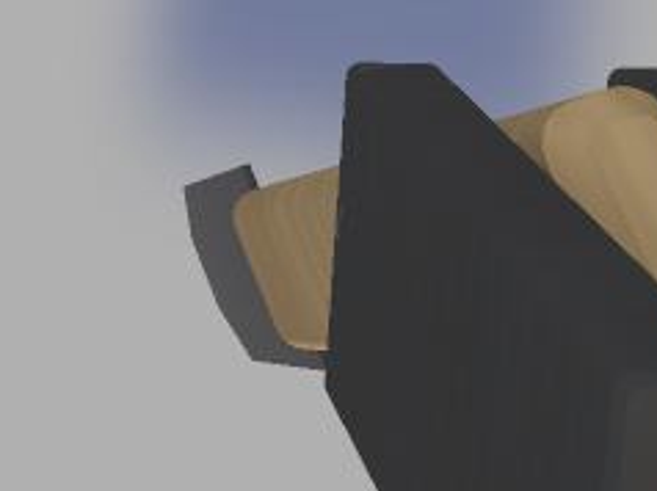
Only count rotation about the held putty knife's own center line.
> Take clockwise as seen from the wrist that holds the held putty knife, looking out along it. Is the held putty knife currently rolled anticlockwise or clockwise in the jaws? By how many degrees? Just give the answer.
19.3° anticlockwise
